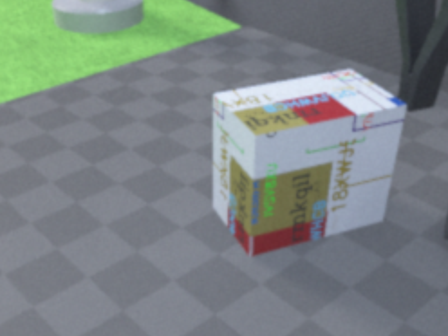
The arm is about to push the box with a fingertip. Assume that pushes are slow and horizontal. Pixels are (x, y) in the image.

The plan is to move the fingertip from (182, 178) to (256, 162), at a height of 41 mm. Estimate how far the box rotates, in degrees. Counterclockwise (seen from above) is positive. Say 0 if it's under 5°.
0
